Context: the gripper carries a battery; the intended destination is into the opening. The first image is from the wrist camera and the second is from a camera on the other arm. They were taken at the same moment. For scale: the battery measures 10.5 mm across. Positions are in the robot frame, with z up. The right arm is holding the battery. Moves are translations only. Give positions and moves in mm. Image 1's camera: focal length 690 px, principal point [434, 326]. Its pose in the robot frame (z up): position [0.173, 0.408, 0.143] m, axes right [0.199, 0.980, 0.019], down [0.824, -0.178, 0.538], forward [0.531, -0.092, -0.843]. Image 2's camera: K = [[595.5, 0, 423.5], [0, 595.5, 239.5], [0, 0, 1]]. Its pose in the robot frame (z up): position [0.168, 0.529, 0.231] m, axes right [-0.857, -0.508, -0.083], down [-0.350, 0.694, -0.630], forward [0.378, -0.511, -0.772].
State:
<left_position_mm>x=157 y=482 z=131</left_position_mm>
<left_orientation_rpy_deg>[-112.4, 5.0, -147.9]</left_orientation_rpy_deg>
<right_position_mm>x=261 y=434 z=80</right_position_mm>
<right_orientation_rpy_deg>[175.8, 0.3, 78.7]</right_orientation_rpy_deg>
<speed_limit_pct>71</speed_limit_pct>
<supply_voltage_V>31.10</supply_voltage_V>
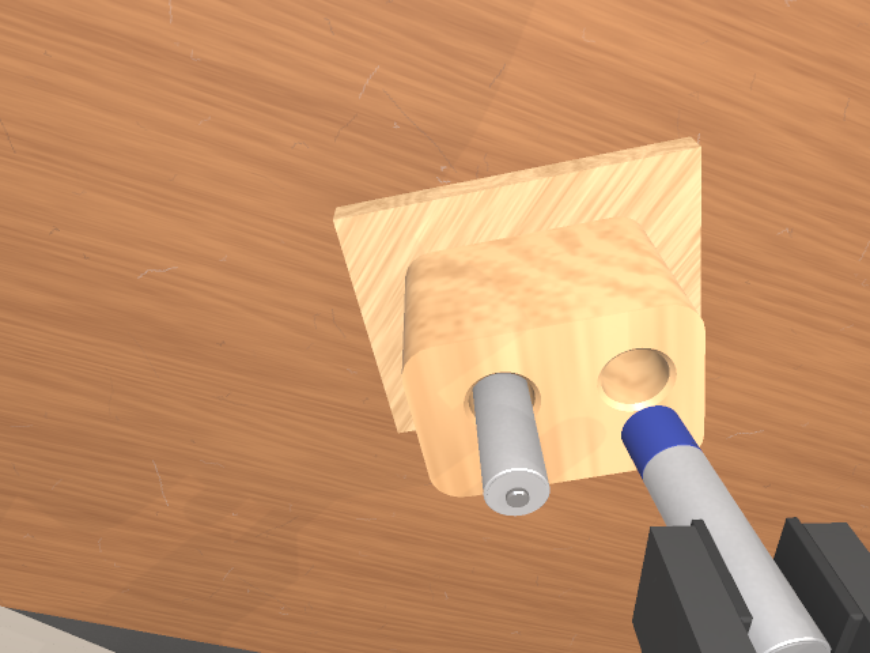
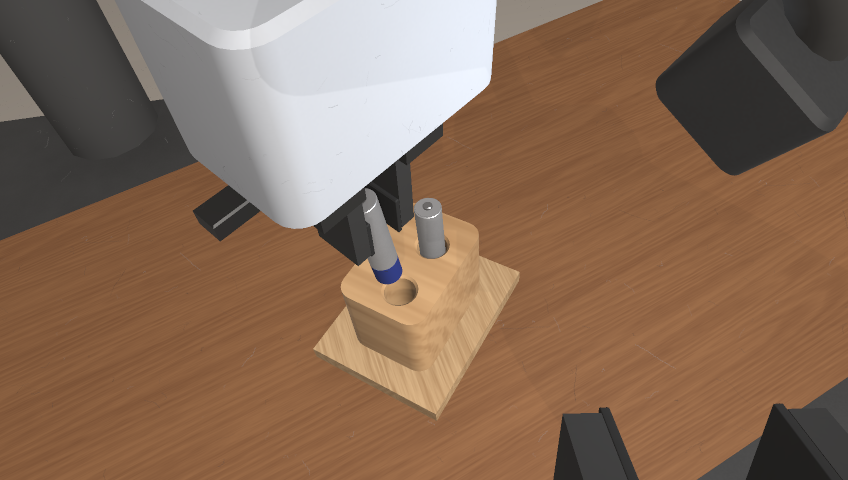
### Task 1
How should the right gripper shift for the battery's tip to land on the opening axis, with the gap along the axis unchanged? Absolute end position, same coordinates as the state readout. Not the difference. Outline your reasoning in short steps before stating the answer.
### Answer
Now at x=261 y=434 z=80
Move by x=-4 y=0 z=0
x: 261 - 4 = 257
y: 434 + 0 = 434
z: 80 + 0 = 80
=> x=257 y=434 z=80
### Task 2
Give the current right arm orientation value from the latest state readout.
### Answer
[175.8, 0.3, 78.7]
